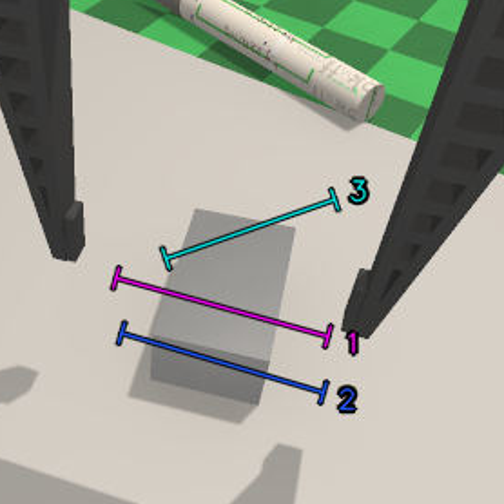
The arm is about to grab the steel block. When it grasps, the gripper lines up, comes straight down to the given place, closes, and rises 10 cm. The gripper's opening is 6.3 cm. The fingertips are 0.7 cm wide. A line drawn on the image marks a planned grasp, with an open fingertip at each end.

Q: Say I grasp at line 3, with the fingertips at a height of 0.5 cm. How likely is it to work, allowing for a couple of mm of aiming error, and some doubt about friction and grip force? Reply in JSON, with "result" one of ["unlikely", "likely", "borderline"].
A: {"result": "unlikely"}
